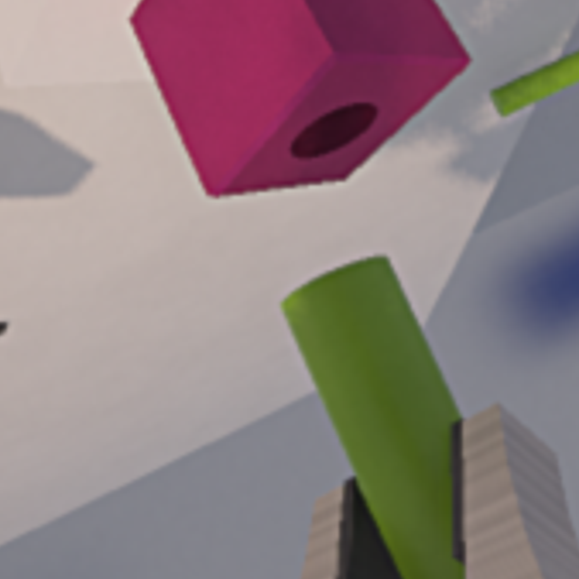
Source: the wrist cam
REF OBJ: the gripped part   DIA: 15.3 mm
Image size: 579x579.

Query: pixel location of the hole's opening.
(334, 131)

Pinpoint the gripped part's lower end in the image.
(334, 282)

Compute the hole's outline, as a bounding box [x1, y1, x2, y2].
[289, 102, 378, 159]

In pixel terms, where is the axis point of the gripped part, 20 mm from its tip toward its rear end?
(399, 426)

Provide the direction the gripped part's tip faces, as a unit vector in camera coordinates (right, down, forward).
[-0.42, -0.90, 0.12]

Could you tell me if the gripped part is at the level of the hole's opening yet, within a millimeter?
no

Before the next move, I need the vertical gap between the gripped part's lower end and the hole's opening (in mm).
27

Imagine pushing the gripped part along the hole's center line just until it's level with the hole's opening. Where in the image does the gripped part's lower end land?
(250, 115)

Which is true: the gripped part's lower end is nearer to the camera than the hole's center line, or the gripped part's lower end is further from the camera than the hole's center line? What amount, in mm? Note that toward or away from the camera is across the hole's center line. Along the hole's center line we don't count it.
19 mm nearer

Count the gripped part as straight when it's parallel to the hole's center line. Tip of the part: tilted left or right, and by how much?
Right by 3°

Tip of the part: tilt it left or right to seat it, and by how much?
Left by 3°
